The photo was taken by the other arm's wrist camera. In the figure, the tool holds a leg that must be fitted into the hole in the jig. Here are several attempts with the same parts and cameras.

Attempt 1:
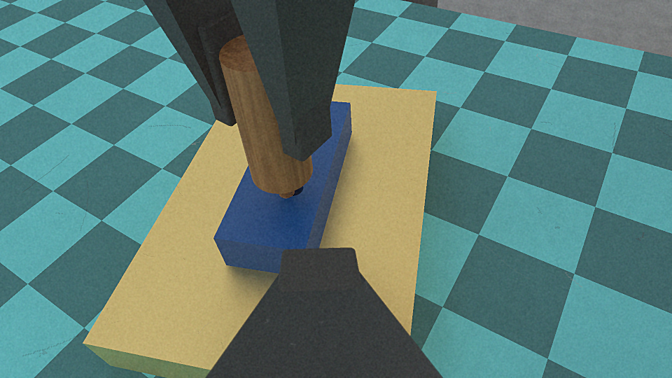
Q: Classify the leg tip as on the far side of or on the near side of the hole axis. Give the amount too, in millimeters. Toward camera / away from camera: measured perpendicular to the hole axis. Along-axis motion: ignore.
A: 2.6 mm to the near side
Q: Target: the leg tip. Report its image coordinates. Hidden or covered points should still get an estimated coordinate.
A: (286, 192)
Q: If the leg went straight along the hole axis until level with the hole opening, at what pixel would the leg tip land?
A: (287, 195)
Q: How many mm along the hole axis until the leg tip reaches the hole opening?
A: 1.4 mm

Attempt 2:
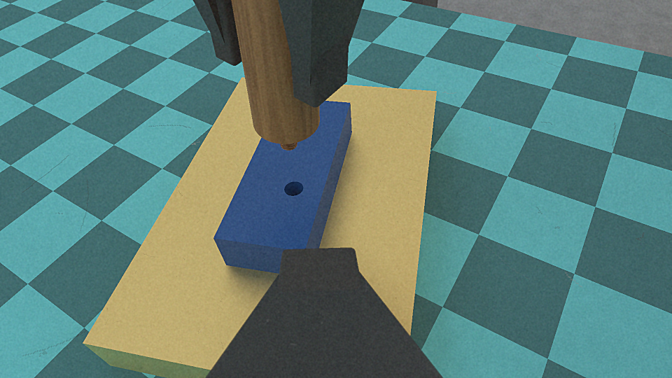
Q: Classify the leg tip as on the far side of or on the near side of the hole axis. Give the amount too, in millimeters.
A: 1.4 mm to the far side
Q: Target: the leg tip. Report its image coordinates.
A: (288, 144)
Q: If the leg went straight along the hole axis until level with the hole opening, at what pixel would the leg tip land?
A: (297, 185)
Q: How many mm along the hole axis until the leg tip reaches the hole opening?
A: 20.9 mm

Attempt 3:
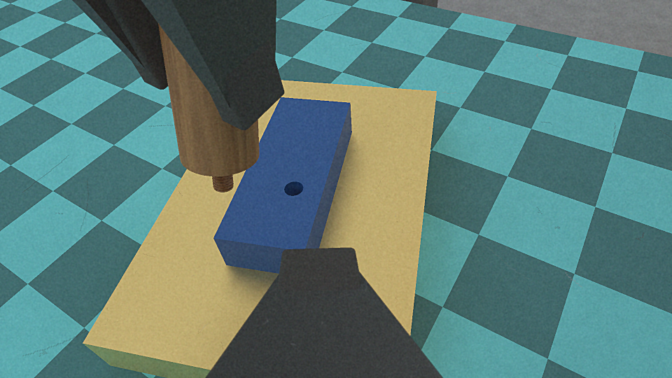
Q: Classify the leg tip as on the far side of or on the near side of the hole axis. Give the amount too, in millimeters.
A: 17.7 mm to the near side
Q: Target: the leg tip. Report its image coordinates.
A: (223, 186)
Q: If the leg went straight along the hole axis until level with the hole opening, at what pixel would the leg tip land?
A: (244, 241)
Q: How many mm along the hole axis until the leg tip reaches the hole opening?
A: 28.4 mm

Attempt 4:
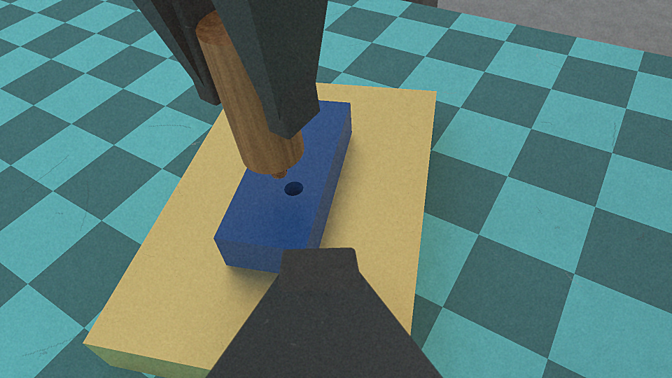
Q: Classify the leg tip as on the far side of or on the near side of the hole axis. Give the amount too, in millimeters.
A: 0.1 mm to the near side
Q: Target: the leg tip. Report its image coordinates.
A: (279, 173)
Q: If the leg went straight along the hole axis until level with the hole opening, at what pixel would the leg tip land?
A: (283, 191)
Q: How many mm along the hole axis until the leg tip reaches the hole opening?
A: 9.7 mm

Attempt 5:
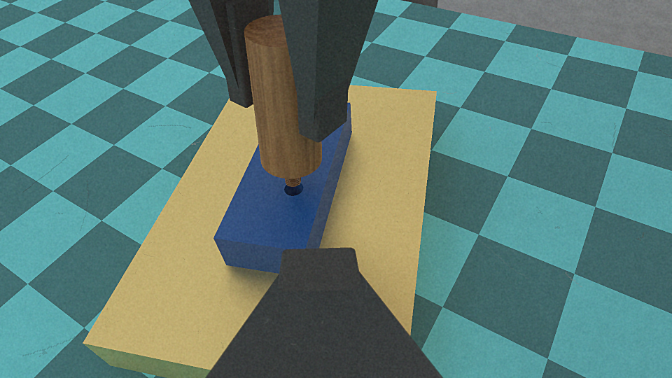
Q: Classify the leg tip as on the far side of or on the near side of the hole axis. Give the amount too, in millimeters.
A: 0.1 mm to the far side
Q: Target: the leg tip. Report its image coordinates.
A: (293, 181)
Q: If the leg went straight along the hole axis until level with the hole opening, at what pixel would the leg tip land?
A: (294, 188)
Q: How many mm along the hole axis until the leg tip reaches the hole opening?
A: 3.6 mm

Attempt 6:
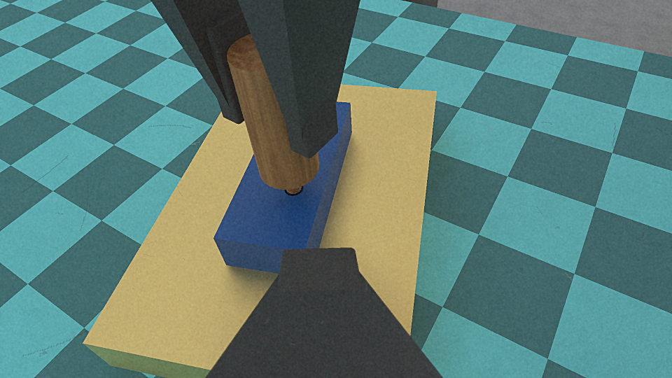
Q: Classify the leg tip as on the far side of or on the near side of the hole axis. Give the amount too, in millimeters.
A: 0.0 mm
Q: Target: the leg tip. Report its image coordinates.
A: (293, 188)
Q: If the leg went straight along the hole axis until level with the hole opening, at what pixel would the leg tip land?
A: (293, 188)
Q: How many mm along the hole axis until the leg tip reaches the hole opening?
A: 0.1 mm

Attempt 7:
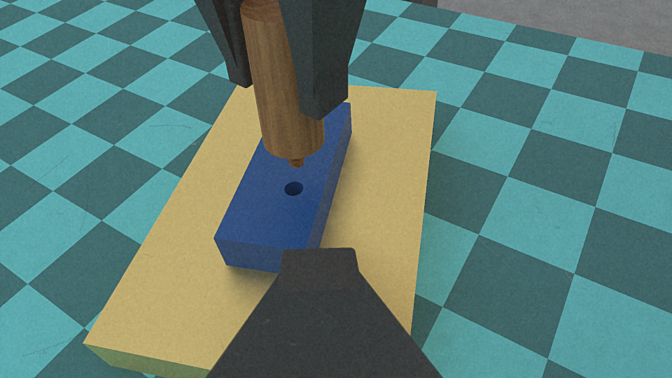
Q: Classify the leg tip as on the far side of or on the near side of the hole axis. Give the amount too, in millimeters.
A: 3.8 mm to the far side
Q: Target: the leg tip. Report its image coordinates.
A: (296, 162)
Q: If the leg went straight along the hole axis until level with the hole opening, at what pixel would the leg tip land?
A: (300, 180)
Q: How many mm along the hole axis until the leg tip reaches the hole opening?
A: 9.3 mm

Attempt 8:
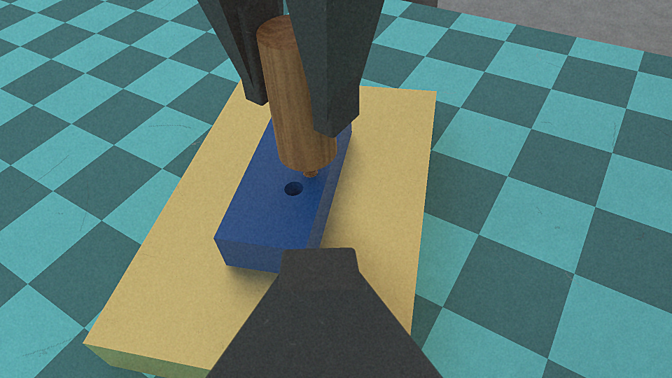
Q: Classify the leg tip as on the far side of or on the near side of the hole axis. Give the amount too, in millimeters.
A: 5.8 mm to the far side
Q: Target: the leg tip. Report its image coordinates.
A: (310, 172)
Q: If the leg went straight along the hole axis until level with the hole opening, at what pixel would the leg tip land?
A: (310, 174)
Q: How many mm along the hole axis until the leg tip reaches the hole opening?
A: 1.0 mm
